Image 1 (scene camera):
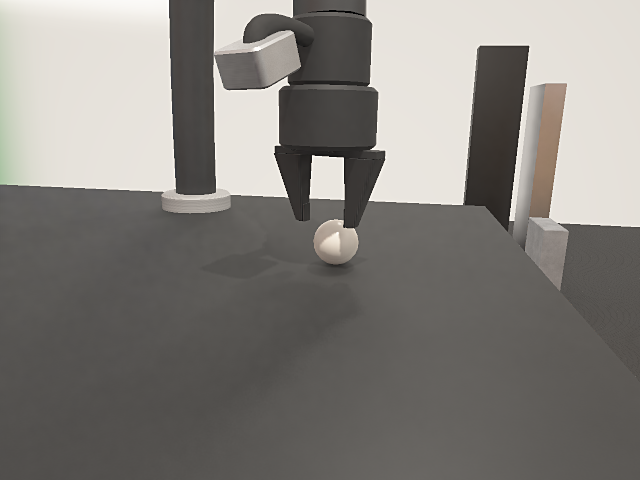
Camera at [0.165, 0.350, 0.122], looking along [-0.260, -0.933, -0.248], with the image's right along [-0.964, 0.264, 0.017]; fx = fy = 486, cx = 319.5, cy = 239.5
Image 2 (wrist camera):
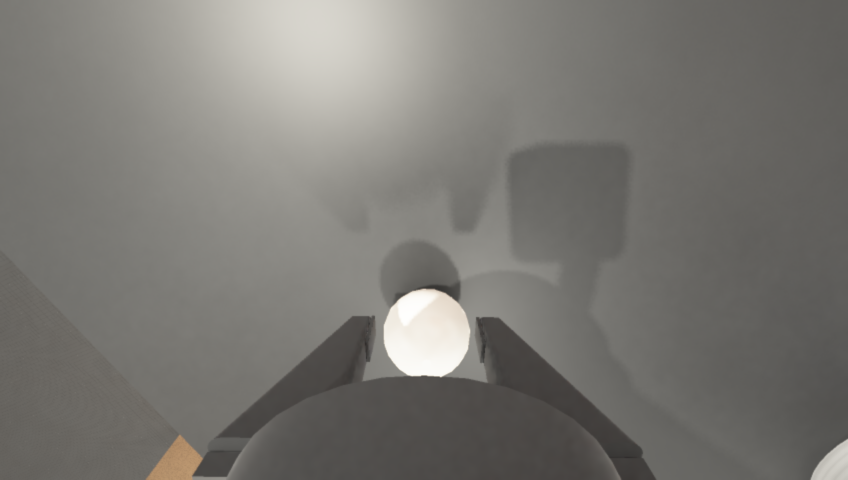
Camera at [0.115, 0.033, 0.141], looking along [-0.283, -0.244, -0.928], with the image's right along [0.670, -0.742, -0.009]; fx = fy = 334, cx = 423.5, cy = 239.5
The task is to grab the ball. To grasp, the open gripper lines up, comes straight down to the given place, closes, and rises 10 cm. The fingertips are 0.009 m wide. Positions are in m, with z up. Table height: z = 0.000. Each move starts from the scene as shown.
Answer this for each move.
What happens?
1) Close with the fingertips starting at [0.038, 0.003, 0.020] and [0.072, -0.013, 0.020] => The fingers miss it, and close on air.
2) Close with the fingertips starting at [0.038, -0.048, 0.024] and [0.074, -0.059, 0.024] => A finger hits the ball on the way in.
